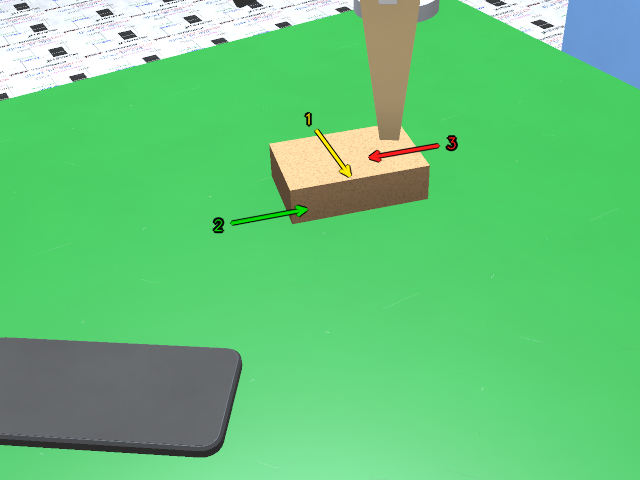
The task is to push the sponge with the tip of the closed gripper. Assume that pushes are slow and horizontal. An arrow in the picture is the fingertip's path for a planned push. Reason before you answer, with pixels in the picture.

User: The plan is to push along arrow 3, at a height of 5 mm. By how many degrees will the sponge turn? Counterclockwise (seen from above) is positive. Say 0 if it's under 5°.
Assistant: Center of mass: (347, 171)
Path: (437, 145) to (370, 157)
Looking along the push, its line passes 26 mm right of the center of mass.
Pushing on the right turns it counterclockwise.
Answer: 15
